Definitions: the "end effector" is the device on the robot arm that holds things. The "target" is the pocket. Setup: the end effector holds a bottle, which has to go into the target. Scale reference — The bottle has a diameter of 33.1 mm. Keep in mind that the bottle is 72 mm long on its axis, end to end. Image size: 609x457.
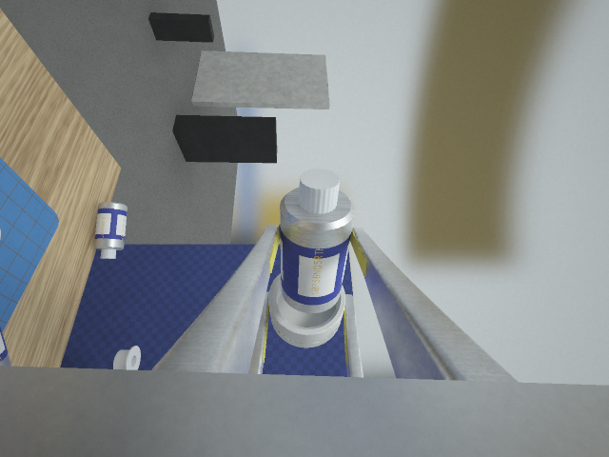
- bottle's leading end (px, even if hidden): [310, 290]
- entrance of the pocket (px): [307, 296]
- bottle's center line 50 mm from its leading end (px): [316, 221]
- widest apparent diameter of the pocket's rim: 61 px
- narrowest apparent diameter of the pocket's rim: 56 px
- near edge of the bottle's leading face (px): [309, 312]
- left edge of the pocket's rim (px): [276, 293]
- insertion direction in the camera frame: [-0.02, 0.62, 0.78]
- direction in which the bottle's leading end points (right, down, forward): [-0.04, 0.76, 0.64]
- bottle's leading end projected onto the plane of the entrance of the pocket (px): [309, 299]
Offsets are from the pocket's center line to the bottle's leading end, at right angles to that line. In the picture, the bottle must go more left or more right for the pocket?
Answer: More left
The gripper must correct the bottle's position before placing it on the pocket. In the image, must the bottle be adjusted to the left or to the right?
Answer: To the left
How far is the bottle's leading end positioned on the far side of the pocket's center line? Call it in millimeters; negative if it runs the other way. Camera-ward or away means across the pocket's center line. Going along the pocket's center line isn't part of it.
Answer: -2
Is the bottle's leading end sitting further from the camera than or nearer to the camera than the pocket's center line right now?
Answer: nearer
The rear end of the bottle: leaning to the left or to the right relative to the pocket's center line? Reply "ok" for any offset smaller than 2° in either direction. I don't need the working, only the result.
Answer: ok
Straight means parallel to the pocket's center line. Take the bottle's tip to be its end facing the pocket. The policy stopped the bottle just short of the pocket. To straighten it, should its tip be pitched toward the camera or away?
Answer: Its tip should be pitched away from the camera.
